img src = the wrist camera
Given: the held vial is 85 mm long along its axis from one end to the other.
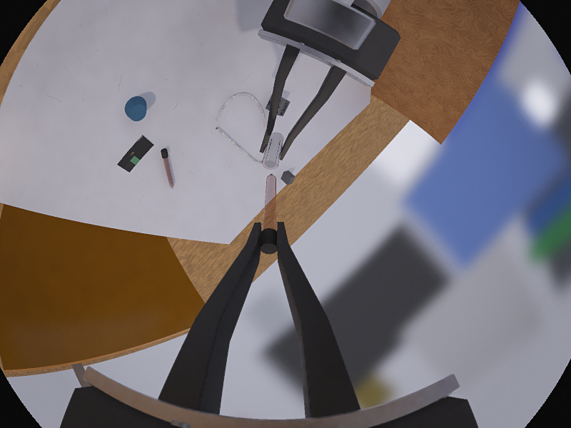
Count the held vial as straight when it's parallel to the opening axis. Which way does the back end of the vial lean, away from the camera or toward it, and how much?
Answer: Toward the camera, 16.8 degrees.
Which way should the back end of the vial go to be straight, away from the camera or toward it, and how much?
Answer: Away from the camera, 16.8 degrees.
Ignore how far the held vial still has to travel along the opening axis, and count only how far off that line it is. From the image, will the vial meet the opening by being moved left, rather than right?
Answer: Yes
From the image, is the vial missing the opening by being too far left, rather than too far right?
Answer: No
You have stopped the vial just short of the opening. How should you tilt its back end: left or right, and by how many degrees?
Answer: Left, 4.7°
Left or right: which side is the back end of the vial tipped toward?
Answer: Right
